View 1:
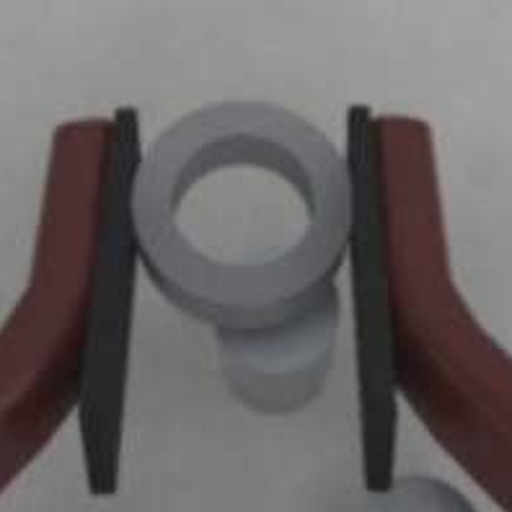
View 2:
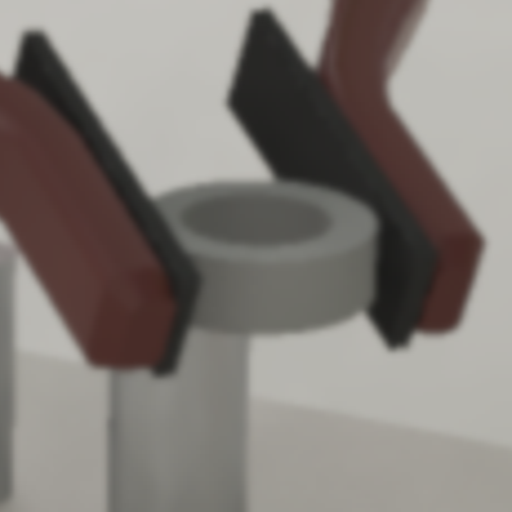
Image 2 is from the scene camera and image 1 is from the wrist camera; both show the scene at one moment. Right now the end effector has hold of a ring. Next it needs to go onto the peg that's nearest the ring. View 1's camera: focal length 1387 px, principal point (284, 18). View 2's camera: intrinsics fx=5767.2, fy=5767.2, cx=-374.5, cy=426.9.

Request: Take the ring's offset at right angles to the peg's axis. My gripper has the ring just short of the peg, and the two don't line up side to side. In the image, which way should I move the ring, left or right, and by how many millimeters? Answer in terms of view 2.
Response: Left, 5.2 mm
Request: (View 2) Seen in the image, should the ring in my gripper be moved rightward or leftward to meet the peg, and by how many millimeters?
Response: Leftward, 5.2 mm
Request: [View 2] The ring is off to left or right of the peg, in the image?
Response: Right
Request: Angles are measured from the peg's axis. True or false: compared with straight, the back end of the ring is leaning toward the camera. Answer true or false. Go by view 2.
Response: true
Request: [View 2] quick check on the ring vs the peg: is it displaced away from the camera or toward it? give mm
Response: toward the camera, 4.3 mm
